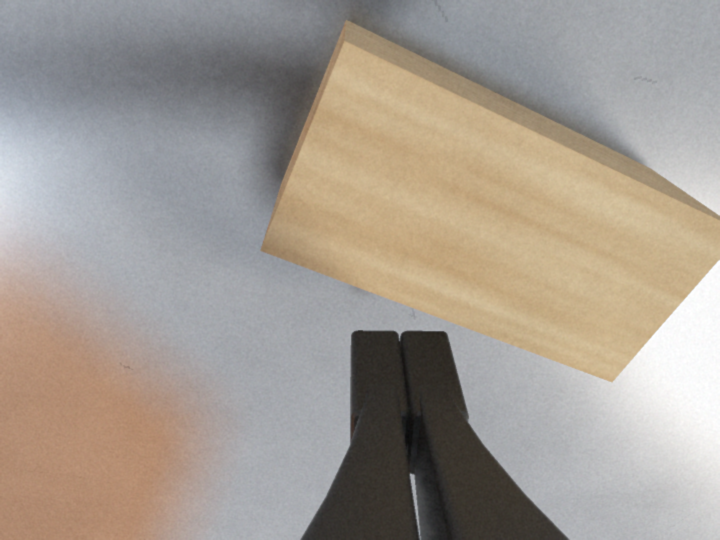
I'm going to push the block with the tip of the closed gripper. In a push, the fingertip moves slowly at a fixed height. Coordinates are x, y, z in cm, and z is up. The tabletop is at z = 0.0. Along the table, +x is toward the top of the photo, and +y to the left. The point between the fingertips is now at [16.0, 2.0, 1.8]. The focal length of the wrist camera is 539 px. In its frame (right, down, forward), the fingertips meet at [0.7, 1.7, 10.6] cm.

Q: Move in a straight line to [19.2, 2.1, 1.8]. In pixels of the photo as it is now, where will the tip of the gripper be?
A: [402, 204]

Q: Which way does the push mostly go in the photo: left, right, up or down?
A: up

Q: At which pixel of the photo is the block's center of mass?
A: [481, 204]

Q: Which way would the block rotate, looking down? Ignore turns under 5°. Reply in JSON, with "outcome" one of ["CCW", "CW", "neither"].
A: {"outcome": "CW"}

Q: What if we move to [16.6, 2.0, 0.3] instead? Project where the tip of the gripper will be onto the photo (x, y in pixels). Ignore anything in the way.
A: [397, 292]

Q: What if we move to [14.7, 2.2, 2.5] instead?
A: [388, 431]

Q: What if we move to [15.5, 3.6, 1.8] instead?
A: [317, 377]

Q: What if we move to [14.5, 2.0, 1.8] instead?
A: [395, 415]

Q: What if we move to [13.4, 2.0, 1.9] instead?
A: [395, 455]

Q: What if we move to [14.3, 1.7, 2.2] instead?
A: [411, 435]
